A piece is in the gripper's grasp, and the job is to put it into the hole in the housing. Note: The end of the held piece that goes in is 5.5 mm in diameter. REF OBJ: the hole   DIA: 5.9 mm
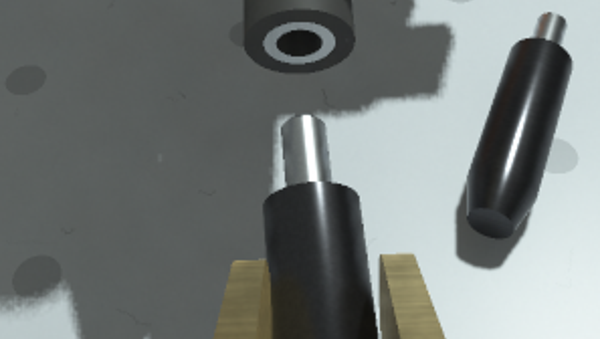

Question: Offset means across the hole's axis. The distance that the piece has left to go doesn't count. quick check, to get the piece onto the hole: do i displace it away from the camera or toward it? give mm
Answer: toward the camera, 3 mm
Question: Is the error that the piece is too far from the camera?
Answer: Yes
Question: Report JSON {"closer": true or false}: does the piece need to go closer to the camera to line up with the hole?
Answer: {"closer": true}
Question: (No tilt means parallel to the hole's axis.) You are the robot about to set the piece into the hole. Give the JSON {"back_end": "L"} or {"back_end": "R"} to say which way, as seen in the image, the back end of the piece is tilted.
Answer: {"back_end": "R"}
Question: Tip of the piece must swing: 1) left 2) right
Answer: 2
